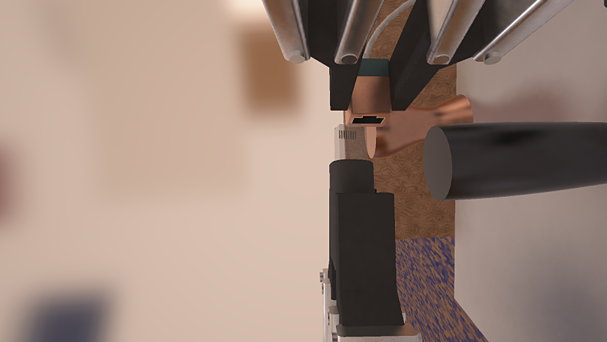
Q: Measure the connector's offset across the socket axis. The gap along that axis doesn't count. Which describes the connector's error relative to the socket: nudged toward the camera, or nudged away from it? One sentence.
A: It's nudged toward the camera.
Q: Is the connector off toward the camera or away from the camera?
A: toward the camera
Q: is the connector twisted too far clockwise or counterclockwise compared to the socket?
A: clockwise
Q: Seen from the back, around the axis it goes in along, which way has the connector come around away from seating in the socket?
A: Clockwise
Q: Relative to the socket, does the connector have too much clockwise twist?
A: Yes.
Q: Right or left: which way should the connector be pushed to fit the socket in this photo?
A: It should be pushed to the right.
